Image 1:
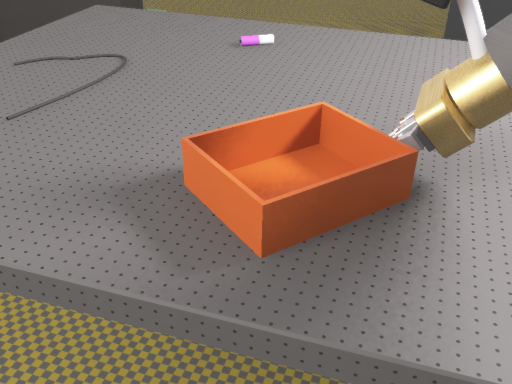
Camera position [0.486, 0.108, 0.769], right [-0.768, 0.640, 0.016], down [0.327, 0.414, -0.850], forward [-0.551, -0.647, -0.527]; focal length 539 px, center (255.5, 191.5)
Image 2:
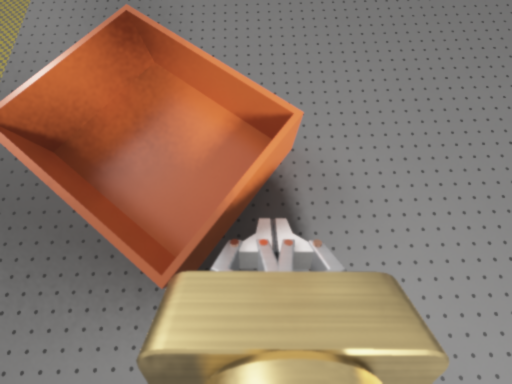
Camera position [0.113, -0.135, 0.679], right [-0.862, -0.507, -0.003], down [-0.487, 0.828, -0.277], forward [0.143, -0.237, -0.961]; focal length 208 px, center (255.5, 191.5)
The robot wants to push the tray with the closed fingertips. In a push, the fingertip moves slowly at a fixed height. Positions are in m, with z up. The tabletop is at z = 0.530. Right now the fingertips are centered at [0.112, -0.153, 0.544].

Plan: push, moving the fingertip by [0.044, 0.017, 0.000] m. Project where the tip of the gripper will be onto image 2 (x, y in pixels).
[200, 214]

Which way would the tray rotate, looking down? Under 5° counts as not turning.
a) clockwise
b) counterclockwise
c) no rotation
a
